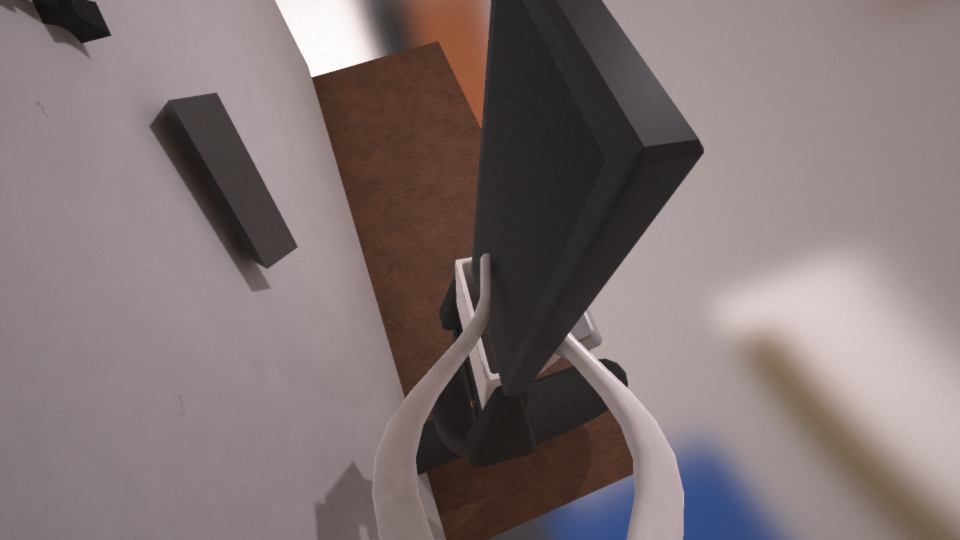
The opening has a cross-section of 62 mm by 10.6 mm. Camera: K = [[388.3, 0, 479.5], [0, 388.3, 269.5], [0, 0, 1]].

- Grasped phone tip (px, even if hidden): (496, 324)
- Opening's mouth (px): (485, 311)
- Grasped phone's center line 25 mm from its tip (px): (502, 300)
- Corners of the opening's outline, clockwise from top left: (461, 263), (480, 259), (514, 368), (491, 374)
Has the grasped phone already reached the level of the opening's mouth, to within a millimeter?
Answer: No
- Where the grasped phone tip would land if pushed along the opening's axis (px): (494, 337)
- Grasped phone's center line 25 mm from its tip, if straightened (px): (500, 293)
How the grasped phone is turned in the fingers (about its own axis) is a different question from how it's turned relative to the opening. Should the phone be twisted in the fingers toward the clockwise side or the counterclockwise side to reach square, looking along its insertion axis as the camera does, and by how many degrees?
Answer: the clockwise side, 13.4 degrees
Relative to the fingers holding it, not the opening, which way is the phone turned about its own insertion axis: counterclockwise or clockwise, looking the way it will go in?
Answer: Counterclockwise
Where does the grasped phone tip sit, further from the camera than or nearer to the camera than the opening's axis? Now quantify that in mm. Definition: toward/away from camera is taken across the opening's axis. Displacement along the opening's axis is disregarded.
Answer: 13.2 mm nearer
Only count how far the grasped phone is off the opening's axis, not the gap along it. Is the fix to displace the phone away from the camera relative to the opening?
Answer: Yes
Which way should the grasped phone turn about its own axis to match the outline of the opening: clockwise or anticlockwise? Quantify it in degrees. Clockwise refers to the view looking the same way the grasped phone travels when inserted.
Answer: 0.0°
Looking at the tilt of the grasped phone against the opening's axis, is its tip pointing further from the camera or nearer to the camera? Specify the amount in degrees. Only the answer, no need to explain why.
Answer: 7.0° further
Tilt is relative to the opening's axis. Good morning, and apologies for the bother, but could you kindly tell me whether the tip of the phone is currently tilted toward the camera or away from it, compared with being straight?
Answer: Away
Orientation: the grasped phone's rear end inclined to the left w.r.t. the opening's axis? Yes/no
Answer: No
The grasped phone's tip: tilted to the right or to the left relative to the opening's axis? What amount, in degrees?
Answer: 2.5° left
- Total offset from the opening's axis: 14.3 mm
